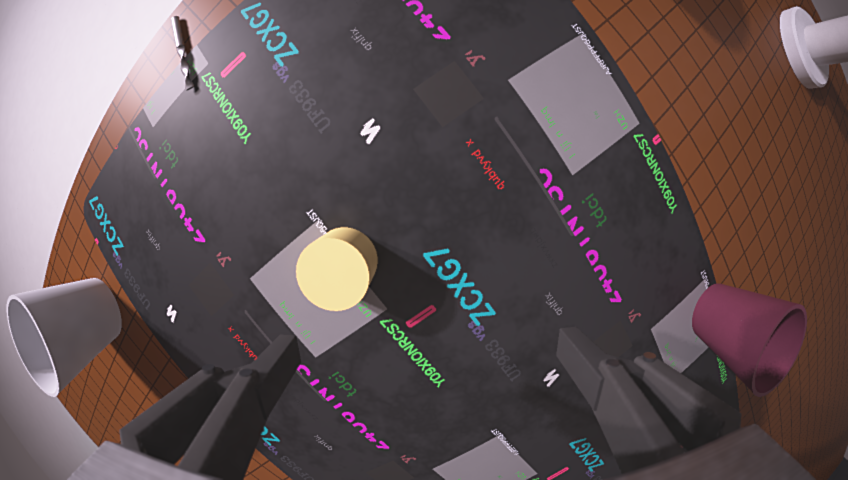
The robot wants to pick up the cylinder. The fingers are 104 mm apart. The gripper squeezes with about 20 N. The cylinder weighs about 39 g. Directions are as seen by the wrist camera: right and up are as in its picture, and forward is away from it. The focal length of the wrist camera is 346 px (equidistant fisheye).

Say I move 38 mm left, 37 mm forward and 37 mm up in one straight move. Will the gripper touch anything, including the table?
No.

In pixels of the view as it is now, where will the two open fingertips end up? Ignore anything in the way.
[254, 254] and [456, 249]

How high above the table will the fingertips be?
43 mm
